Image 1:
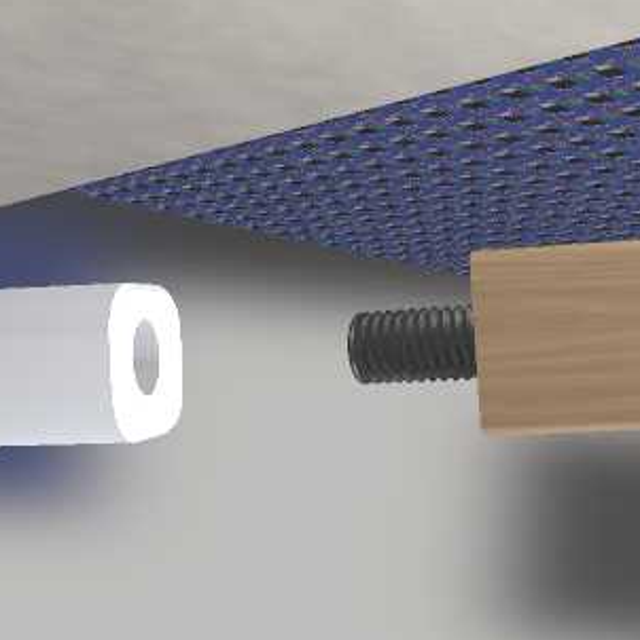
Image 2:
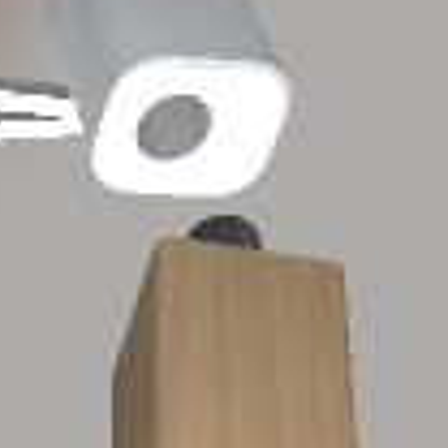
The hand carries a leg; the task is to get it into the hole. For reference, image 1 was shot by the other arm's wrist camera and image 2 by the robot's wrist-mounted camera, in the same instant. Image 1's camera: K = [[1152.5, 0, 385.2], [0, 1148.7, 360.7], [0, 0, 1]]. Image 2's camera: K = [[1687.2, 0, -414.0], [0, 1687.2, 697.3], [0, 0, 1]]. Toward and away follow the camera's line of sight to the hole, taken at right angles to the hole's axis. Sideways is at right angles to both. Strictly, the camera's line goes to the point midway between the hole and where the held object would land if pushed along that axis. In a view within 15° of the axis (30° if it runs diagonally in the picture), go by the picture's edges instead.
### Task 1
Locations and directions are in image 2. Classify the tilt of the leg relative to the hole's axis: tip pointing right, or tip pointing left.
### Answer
right

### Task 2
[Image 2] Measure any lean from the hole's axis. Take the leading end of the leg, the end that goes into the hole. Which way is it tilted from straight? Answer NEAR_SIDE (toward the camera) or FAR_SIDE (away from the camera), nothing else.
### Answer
FAR_SIDE

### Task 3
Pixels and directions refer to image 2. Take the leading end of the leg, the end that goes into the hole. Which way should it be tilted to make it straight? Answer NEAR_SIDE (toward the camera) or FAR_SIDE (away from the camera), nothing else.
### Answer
NEAR_SIDE
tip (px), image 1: (360, 348)
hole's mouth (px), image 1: (146, 357)
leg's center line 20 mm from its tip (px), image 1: (505, 340)
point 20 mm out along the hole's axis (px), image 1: (288, 351)
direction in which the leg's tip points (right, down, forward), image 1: [-0.93, 0.05, 0.35]
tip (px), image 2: (221, 245)
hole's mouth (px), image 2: (173, 127)
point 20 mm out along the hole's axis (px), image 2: (203, 204)
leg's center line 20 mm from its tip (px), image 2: (223, 330)
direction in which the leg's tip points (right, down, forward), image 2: [0.24, -0.71, 0.67]
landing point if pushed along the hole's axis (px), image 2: (176, 127)
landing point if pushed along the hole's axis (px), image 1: (147, 356)
